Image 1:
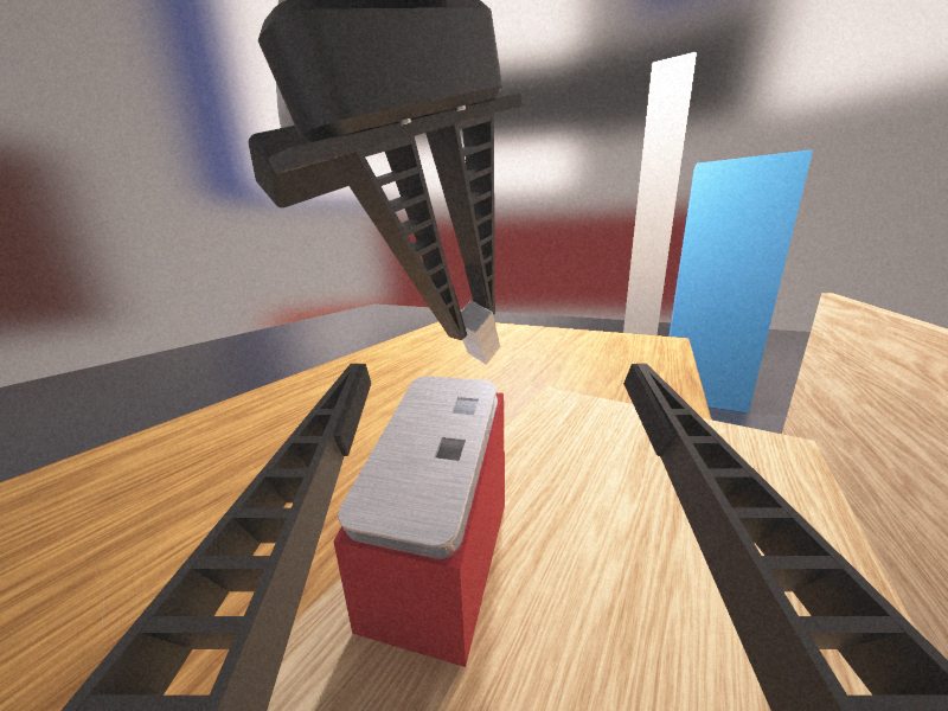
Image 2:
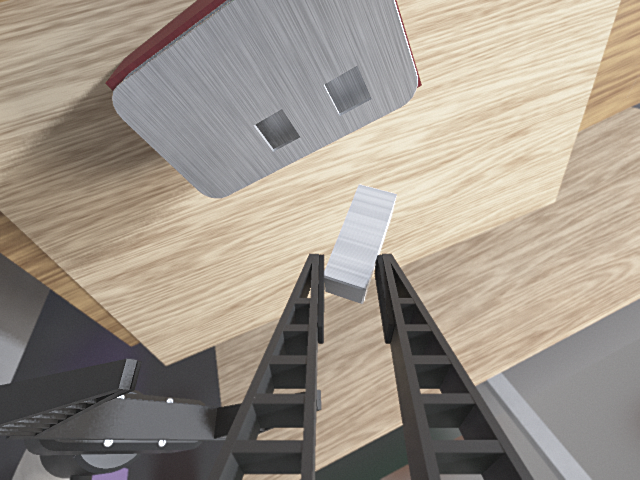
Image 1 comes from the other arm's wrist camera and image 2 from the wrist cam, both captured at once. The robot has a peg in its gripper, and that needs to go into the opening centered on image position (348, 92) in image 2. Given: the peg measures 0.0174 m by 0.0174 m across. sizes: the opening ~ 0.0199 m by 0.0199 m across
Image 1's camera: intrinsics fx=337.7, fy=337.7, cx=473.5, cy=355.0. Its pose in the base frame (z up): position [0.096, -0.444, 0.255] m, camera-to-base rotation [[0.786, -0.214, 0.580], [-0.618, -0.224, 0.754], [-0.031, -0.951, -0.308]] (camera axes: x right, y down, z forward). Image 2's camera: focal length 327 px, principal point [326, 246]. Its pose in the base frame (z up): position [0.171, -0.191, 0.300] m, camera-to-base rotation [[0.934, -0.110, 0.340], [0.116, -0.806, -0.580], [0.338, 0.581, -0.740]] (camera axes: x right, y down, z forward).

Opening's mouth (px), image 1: [465, 405]
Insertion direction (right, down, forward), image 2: [-0.06, -0.73, 0.68]
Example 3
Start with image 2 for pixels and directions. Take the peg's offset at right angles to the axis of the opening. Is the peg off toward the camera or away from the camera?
away from the camera
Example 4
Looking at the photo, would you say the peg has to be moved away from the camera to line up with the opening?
No
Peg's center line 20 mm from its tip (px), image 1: [480, 337]
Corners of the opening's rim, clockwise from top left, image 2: [323, 84], [357, 65], [371, 99], [339, 116]
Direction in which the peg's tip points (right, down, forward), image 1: [0.17, 0.43, 0.88]
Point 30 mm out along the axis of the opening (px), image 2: [354, 117]
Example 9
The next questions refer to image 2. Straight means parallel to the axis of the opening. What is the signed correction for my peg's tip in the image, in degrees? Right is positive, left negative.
-27°
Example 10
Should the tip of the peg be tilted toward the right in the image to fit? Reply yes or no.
no
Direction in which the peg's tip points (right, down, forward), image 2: [0.34, -0.84, 0.43]
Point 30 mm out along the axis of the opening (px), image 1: [460, 379]
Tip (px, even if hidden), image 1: [484, 350]
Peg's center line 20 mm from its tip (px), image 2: [363, 234]
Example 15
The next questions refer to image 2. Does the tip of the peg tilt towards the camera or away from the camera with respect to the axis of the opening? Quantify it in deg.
8° towards
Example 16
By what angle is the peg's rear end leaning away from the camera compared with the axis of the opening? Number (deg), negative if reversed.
8
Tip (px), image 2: [376, 199]
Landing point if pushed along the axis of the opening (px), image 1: [491, 411]
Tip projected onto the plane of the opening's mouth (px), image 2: [359, 131]
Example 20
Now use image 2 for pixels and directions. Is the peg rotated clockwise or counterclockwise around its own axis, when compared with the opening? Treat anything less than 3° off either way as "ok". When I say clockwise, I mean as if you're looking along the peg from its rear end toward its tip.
Clockwise
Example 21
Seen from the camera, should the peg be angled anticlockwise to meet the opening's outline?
Yes
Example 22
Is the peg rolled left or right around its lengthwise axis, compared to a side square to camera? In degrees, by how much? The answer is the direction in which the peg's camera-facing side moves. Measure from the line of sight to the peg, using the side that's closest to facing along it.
6° left
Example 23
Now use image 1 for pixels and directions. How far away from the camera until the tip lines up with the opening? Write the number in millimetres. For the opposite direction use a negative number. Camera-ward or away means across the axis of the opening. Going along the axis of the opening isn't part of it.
11.8
